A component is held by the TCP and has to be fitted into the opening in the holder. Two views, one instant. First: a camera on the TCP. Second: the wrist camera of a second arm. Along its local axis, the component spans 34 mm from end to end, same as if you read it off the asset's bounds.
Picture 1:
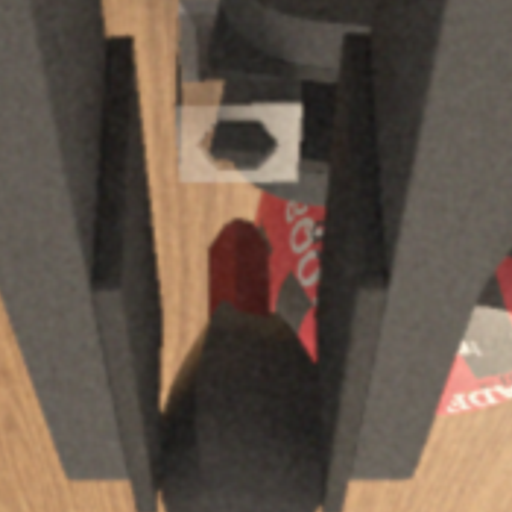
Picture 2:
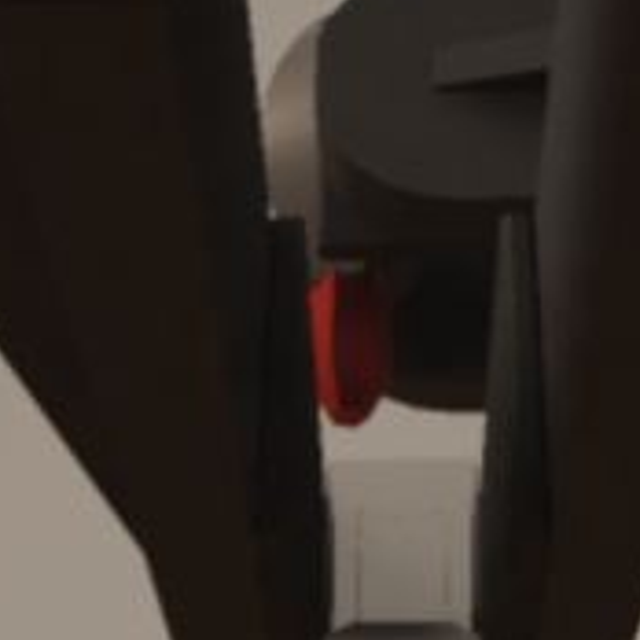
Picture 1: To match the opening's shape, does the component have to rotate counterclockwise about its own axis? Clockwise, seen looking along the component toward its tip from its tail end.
yes
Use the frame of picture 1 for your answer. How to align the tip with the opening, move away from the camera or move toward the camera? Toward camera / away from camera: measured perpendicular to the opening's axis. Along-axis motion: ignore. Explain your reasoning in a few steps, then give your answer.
Picture 1: tip at x=239, y=227, opening at x=238, y=145
Picture 2: tip at x=348, y=418, opening at x=402, y=497
Let g be the gap along the axis, d the offset away from picture 1's camera, and s the offset to the right in picture 1
s ≈ 0.1 mm
In picture 1 it looks 7.3 mm out along the axis: 0.74 g + 0.67 d = 7.3
In picture 2 it looks -4.0 mm across the axis (right is positive): -1.0 d = -4.0
Solving: g = 6.2 mm, d = 4.0 mm
So: toward
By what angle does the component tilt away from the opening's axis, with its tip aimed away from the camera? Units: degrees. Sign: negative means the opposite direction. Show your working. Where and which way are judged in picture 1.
If it were straight, the component would be seen about 52° from end-on
It's seen about 52° from end-on
Its tail end leans 52 - 52 = 0°
So: 0
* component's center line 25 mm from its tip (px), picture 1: x=242, y=470
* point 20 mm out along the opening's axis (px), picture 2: x=402, y=258
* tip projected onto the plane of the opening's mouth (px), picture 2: x=347, y=496
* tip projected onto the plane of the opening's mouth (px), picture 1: x=239, y=174
